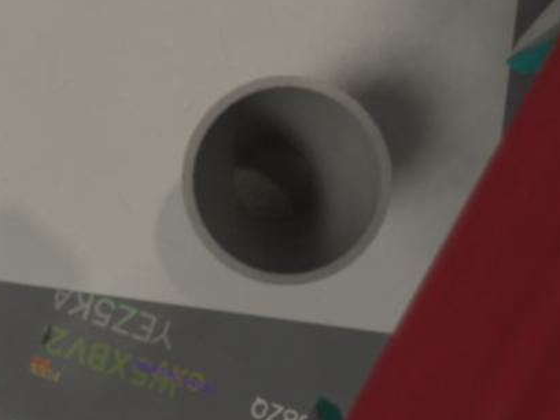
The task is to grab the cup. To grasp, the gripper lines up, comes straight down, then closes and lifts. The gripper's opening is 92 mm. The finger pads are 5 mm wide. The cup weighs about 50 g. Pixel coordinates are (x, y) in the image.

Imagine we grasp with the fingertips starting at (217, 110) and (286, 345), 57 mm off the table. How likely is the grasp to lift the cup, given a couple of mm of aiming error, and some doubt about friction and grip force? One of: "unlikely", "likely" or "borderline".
borderline
